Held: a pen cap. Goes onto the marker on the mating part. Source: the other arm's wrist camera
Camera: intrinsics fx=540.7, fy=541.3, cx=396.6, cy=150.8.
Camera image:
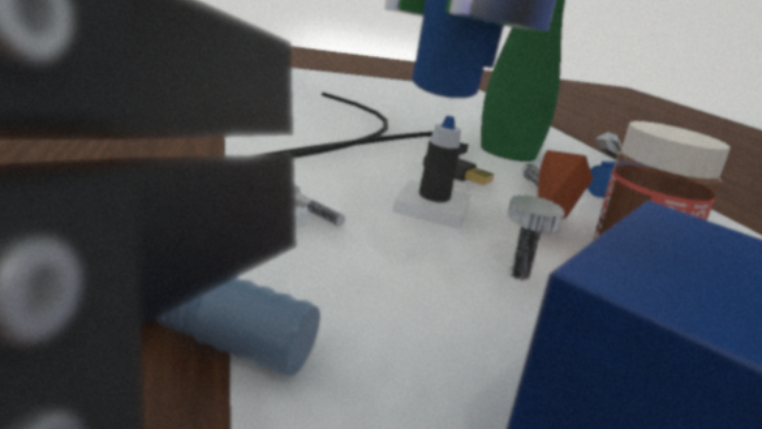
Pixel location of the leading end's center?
(444, 85)

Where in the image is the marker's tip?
(450, 116)

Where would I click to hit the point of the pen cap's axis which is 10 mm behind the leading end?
(452, 49)

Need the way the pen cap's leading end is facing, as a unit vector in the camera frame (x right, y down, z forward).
[-0.15, 0.87, 0.47]

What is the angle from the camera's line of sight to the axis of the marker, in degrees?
78

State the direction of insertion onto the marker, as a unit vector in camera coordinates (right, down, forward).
[-0.16, 0.94, 0.29]

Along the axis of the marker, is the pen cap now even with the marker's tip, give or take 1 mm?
No

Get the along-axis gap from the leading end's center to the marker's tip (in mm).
27

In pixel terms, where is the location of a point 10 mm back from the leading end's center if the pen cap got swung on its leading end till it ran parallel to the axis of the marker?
(452, 47)

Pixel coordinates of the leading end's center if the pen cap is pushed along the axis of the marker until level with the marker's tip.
(426, 179)

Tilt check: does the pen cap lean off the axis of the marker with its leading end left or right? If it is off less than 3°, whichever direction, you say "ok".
ok

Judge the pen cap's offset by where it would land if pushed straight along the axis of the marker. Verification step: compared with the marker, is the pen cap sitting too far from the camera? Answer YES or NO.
NO

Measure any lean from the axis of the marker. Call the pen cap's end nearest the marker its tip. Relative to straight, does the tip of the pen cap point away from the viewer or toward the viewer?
away

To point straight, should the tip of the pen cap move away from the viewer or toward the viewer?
toward
